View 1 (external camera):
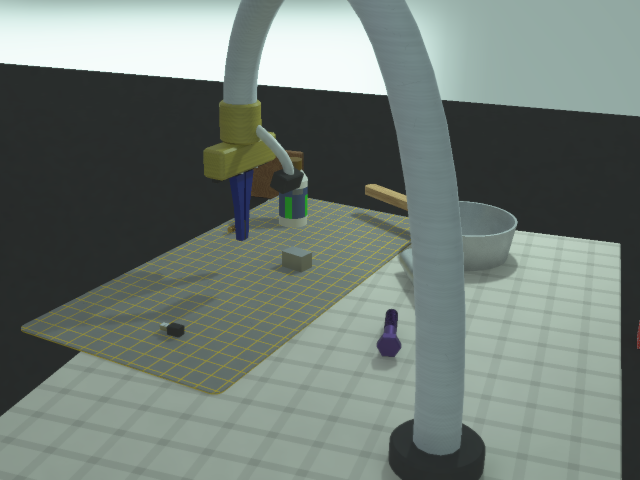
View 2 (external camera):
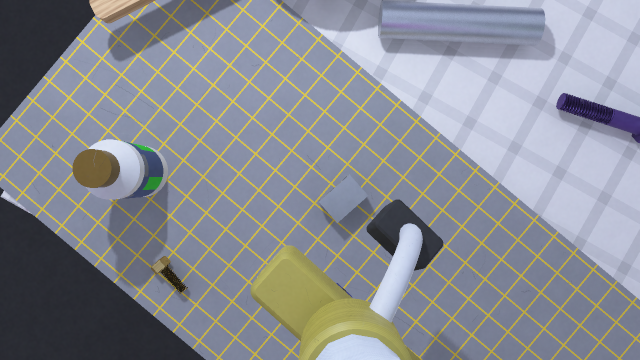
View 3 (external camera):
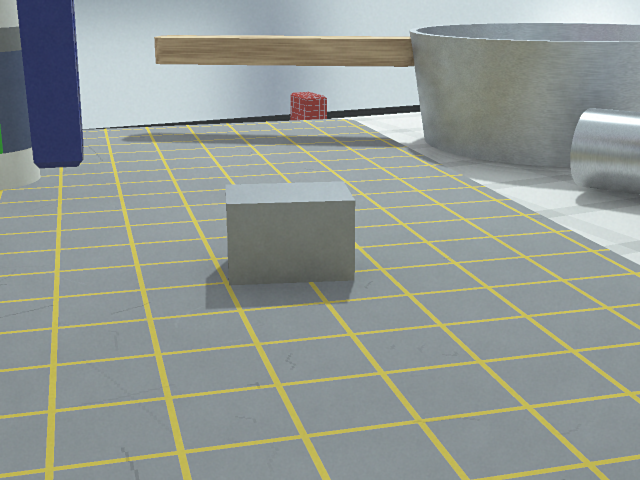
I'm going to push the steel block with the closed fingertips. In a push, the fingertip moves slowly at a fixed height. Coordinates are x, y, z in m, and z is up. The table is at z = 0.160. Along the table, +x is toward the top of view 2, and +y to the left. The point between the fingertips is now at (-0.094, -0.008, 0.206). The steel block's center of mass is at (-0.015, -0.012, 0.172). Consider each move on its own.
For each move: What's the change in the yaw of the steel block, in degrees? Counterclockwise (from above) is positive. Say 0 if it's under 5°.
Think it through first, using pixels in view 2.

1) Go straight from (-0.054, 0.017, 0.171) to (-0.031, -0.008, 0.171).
Center of mass: (342, 198)
Path: (310, 241) to (338, 216)
Looking along the push, its line passes 0.009 m right of the center of mass.
Pushing on the right turns it counterclockwise.
Answer: 8

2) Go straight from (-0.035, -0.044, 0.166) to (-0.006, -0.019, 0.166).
Center of mass: (342, 198)
Path: (377, 219) to (349, 187)
Looking along the push, its line passes 0.011 m right of the center of mass.
Pushing on the right turns it counterclockwise.
Answer: 50

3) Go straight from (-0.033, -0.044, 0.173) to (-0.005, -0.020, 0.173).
Center of mass: (342, 198)
Path: (378, 218) to (351, 186)
Looking along the push, its line passes 0.012 m right of the center of mass.
Pushing on the right turns it counterclockwise.
Answer: 52
